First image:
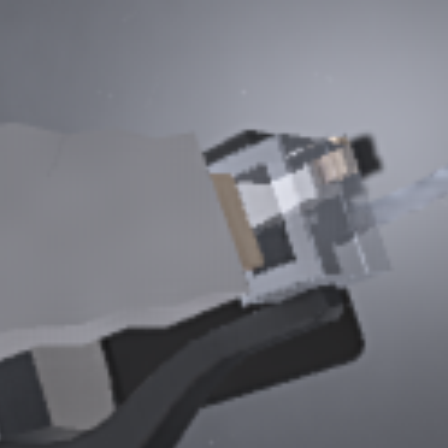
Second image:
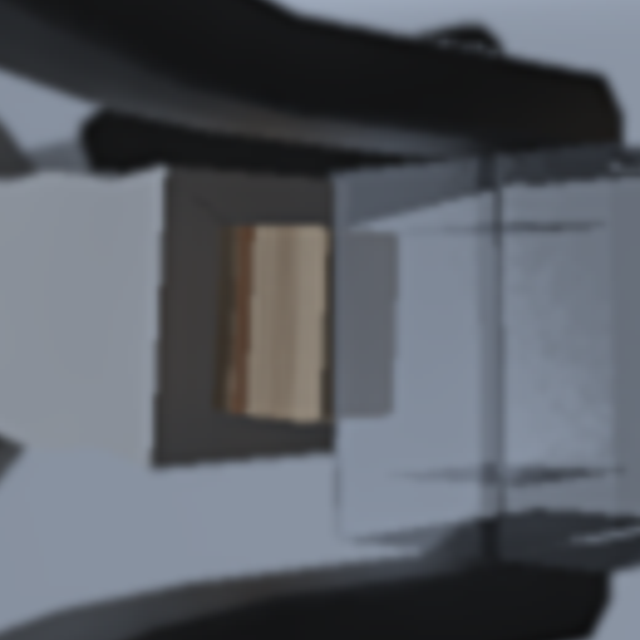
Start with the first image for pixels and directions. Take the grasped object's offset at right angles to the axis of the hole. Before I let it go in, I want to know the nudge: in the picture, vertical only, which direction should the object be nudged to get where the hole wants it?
Up
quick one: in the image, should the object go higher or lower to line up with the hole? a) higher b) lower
a
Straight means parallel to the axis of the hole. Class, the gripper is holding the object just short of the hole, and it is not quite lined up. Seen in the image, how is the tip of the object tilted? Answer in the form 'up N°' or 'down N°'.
up 3°
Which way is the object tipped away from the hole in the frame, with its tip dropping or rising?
rising
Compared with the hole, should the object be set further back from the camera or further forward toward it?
Further back
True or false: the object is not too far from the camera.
True
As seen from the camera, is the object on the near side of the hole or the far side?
near
